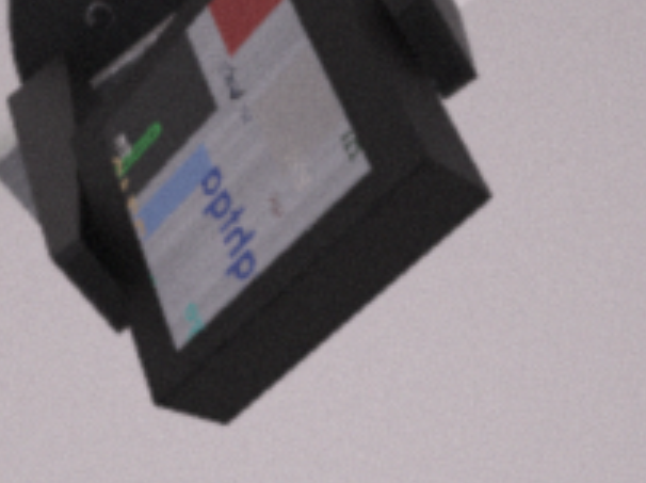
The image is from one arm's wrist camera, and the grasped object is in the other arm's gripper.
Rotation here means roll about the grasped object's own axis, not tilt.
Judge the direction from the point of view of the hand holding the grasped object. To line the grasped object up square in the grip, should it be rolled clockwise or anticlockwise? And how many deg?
Anticlockwise, 17 deg
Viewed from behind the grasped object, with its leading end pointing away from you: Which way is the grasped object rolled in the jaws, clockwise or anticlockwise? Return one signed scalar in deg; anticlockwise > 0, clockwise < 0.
-17
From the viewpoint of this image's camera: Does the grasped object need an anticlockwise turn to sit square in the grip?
No
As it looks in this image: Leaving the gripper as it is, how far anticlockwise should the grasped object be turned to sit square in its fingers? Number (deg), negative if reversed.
-17
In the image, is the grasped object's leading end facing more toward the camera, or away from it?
Toward
